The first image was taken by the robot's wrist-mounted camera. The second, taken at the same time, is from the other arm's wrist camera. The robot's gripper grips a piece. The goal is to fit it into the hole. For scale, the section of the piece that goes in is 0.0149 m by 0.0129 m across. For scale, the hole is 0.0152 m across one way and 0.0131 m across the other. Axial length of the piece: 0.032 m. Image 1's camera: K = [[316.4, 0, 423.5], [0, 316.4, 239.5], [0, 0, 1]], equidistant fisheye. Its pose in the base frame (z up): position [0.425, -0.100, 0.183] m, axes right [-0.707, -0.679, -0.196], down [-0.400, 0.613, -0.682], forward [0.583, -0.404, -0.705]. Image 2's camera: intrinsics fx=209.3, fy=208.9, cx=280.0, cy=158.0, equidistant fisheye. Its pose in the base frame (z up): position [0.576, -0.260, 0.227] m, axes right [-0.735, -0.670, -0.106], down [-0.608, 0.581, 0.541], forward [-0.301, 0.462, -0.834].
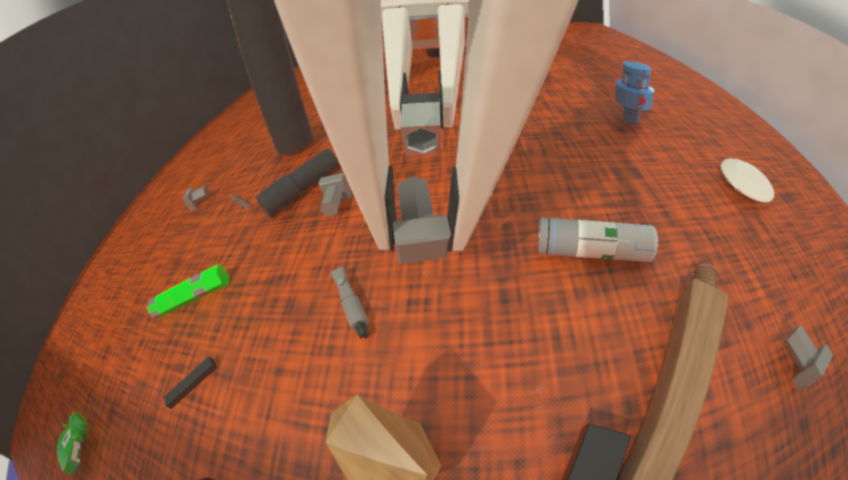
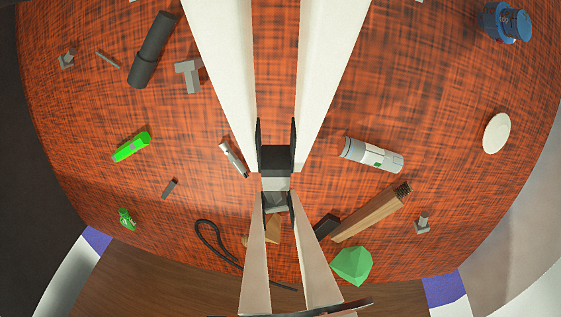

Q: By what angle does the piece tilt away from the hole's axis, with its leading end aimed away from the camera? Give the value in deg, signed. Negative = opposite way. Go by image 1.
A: 0
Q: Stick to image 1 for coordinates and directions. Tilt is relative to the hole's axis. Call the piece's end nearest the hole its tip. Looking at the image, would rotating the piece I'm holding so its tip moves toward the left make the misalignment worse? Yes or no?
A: Yes
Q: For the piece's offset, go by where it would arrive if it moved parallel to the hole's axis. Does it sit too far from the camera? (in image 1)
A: Yes.
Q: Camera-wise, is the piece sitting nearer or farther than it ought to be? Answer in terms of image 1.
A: farther
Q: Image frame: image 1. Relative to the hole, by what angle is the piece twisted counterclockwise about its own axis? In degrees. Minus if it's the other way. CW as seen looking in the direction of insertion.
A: -5
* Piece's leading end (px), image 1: [412, 186]
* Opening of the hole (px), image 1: [421, 141]
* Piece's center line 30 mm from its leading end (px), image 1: [422, 247]
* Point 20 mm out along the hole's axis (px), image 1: [421, 175]
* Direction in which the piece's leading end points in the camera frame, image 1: [-0.15, -0.89, 0.42]
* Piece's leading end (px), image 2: [270, 185]
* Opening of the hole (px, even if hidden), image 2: [275, 178]
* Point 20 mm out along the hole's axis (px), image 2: [276, 192]
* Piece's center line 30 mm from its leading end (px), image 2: [276, 201]
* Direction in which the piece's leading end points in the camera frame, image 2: [-0.15, -0.61, -0.78]
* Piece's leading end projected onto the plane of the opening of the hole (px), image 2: [269, 169]
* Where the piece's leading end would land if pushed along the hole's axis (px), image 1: [413, 152]
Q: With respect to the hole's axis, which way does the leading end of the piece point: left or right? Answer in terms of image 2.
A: Left
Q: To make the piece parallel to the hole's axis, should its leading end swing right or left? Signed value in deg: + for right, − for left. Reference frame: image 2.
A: 9
